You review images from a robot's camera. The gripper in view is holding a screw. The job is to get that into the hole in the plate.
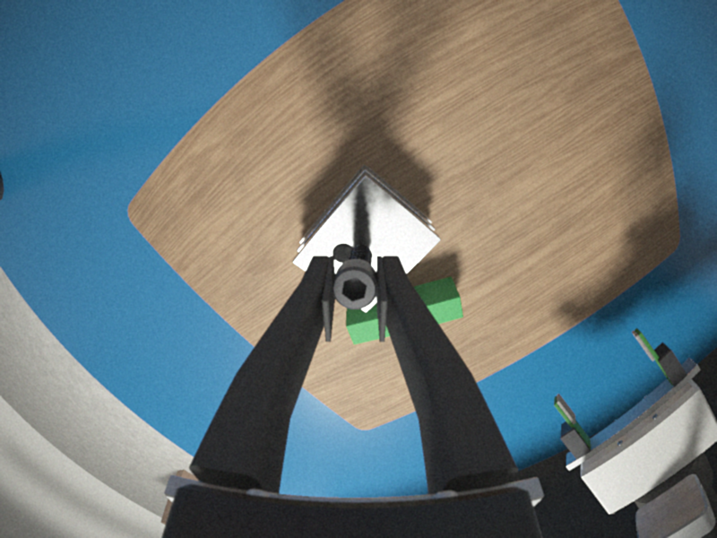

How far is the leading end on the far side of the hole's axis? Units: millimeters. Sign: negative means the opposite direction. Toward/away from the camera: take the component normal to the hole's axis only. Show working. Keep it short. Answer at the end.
Leading end at (361, 254), hole at (343, 253)
Gap along the axis ≈ 4.1 mm
Pushed straight in, it lands at (361, 251)
Its miss has a component of 2.5 px toward the camera
Scale that way ≈ 1.64 px/mm
Offset = 2.5 / 1.64 = 1.5 mm
So: -1.5

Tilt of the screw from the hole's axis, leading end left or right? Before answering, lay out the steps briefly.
Leading end at (361, 254)
30 mm back along its center line: (357, 273)
If it were straight, that would be at (362, 284)
The difference has a component of 5.1 px left
At about 2.21 px/mm, that's 5.1 / 2.21 = 2.3 mm
Its rear end leans asin(2.3 / 30) = 4° that way, so its leading end points right
So: right

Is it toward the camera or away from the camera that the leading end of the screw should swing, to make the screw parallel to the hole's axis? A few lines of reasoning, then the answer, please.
Leading end at (361, 254)
30 mm back along its center line: (357, 273)
If it were straight, that would be at (362, 284)
The difference has a component of 10.1 px toward the camera
At about 1.9 px/mm, that's 10.1 / 1.9 = 5.3 mm
Its rear end leans asin(5.3 / 30) = 10° that way, so its leading end points away from the camera
So: toward

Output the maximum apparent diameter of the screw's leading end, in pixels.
21 px

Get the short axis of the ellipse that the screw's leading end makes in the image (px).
20 px

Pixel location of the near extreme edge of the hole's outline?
(343, 242)

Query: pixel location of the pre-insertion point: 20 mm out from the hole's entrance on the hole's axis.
(341, 271)

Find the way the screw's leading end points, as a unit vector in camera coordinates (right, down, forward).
[0.07, -0.32, 0.94]

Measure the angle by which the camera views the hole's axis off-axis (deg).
27°

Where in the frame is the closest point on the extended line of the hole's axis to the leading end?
(343, 256)
